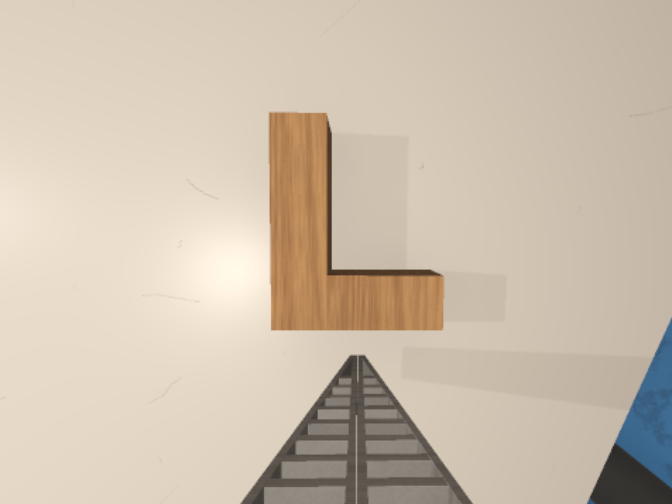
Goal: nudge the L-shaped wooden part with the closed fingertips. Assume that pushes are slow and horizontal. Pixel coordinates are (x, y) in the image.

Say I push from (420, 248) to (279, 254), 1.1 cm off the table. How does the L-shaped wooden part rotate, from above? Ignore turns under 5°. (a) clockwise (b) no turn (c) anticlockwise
b
